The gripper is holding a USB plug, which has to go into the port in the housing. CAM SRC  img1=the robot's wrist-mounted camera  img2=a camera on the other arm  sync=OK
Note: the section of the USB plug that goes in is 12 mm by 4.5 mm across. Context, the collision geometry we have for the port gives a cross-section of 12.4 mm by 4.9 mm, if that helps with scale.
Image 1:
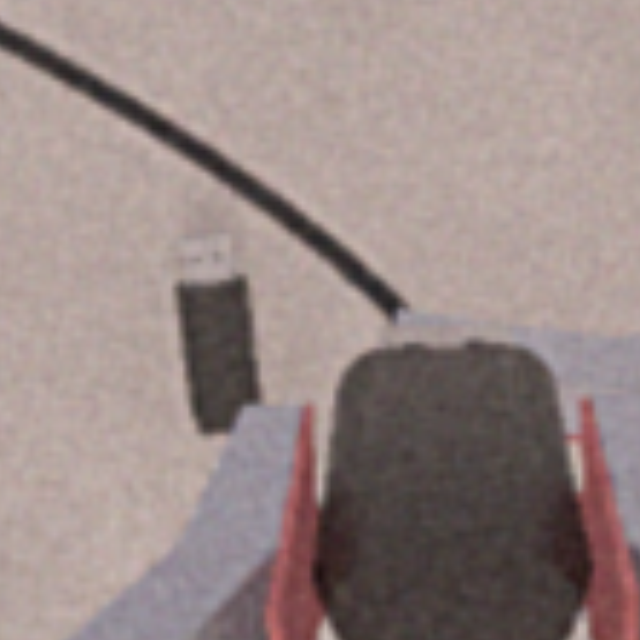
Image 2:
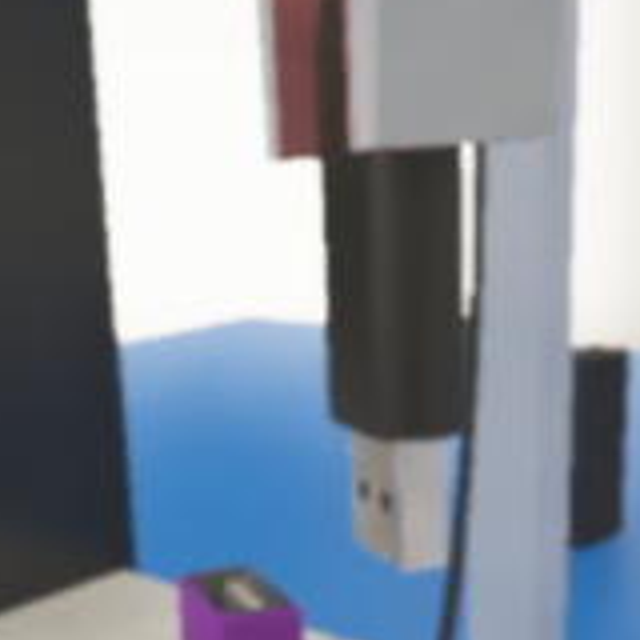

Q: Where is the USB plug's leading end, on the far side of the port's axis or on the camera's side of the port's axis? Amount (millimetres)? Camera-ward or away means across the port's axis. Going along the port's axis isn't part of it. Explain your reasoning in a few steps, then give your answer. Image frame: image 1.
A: Image 1: tip at x=444, y=347, port at x=469, y=513
Image 2: tip at x=398, y=552, port at x=235, y=589
Let g be the gap along the axis, d the offset away from image 1's camera, and s the offset to the right in image 1
s ≈ -1.5 mm
In image 1 it looks -14.7 mm out along the axis: 0.41 g + 0.91 d + 0.01 s = -14.7
In image 2 it looks 2.5 mm out along the axis: 0.96 g - 0.08 d - 0.28 s = 2.5
Solving: g = 0.8 mm, d = -16.5 mm
Answer: camera's side, 16.5 mm
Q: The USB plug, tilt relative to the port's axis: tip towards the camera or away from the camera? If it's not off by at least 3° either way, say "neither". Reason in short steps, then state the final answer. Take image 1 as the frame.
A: If it were straight, the USB plug would be seen about 19° from end-on
It's seen about 19° from end-on
Its back end leans 19 - 19 = 0°
Answer: neither
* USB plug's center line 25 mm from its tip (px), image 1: x=448, y=453
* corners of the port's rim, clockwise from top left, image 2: x=191, y=575, x=241, y=568, x=283, y=604, x=229, y=612
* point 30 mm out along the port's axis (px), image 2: x=215, y=250
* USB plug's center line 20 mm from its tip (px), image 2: x=392, y=339
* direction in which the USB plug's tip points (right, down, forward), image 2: [0.07, 0.97, 0.24]
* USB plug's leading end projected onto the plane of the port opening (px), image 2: x=399, y=561
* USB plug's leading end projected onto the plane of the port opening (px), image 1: x=444, y=344
